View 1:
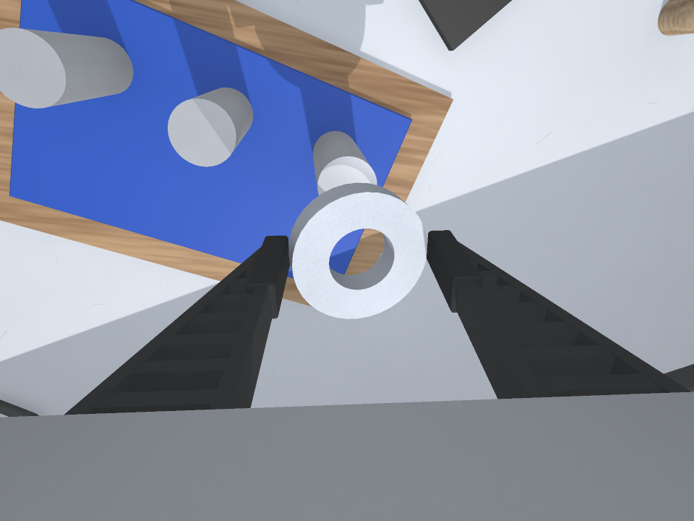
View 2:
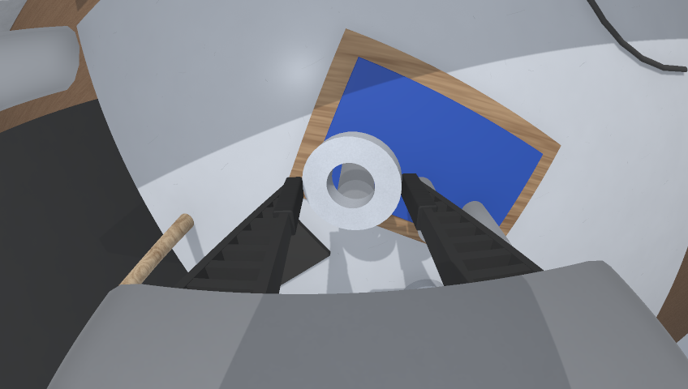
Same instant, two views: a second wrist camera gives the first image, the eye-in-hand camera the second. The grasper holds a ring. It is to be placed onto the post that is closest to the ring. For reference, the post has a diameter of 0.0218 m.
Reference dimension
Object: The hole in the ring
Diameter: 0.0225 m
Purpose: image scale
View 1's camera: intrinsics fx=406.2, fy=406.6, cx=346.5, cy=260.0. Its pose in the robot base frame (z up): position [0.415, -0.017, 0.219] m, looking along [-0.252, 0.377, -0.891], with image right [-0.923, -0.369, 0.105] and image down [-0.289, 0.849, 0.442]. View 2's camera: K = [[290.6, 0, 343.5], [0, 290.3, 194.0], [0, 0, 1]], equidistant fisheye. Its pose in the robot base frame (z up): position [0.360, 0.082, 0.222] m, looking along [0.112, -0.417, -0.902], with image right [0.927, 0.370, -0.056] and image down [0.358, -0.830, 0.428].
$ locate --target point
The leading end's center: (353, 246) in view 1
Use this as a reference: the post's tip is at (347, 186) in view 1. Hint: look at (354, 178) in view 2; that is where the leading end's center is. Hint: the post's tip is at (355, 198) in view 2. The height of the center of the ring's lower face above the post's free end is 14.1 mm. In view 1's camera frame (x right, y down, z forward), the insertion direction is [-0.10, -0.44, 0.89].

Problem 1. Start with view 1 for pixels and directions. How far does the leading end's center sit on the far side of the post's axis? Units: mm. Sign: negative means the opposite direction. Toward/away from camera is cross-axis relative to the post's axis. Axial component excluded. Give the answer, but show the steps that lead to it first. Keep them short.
View 1: leading end at (353, 246), post at (347, 186)
View 2: leading end at (354, 178), post at (355, 198)
Let g be the gap along the axis, d the offset away from view 1's camera, and s the offset to the right in view 1
s ≈ -4.5 mm
In view 1 it looks 20.3 mm out along the axis: 0.29 g + 0.95 d + 0.05 s = 20.3
In view 2 it looks -9.7 mm out along the axis: 0.44 g - 0.85 d + 0.29 s = -9.7
Solving: g = 14.3 mm, d = 17.3 mm
=> 17.3

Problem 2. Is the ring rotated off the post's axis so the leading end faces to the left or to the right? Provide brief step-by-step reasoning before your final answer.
Leading end at (353, 246)
10 mm back along its center line: (361, 259)
If it were straight, that would be at (357, 259)
The difference has a component of 4.1 px to the right
At about 3.03 px/mm, that's 4.1 / 3.03 = 1.4 mm
Its rear end leans asin(1.4 / 10) = 8° that way, so its leading end points to the left
=> left
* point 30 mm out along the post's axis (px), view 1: (358, 214)
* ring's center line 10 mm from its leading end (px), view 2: (350, 185)
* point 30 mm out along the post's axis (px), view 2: (354, 226)
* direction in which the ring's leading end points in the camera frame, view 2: [0.20, -0.41, 0.89]
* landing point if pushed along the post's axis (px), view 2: (354, 168)
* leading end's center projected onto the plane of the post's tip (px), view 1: (349, 231)
